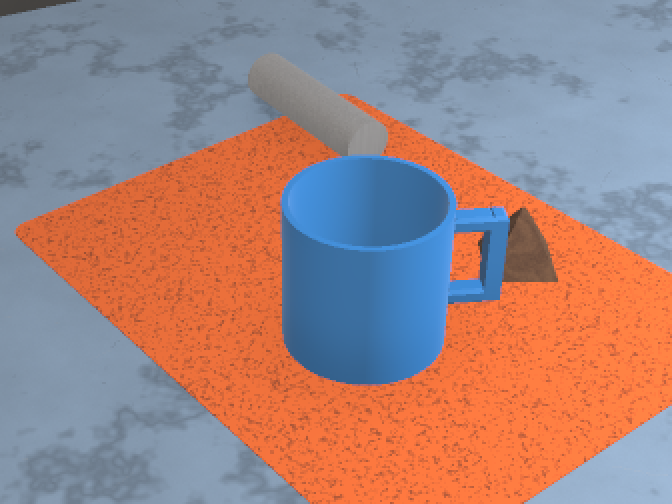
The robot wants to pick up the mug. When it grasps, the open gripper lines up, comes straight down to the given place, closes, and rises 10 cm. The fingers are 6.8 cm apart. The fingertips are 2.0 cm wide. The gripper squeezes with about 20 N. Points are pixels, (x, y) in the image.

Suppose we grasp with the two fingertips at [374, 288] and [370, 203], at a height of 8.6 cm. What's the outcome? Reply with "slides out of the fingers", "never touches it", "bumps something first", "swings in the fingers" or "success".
never touches it
